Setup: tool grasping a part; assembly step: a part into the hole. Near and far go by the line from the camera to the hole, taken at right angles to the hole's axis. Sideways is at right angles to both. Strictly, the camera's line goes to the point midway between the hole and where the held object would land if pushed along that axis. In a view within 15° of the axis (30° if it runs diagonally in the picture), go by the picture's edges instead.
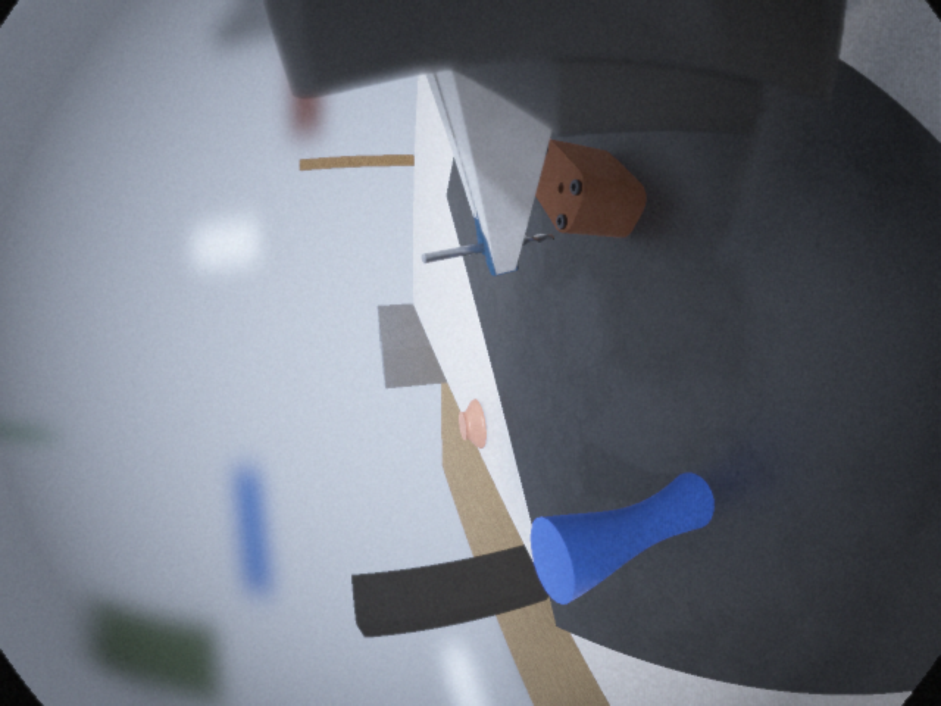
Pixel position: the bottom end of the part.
(552, 236)
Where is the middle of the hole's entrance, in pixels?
(560, 188)
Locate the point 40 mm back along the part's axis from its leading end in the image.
(451, 253)
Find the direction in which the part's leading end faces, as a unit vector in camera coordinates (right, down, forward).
[0.86, -0.27, 0.43]
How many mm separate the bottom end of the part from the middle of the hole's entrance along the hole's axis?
8.6 mm
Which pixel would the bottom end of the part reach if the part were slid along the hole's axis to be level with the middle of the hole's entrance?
(572, 237)
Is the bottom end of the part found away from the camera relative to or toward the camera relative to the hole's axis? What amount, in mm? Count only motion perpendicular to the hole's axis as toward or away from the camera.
toward, 10.7 mm
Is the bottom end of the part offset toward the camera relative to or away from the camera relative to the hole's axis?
toward
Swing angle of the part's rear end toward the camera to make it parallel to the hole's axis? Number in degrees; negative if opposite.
-14
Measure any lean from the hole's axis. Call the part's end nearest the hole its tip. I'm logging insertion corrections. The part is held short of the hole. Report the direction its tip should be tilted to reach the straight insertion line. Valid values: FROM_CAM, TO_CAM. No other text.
TO_CAM
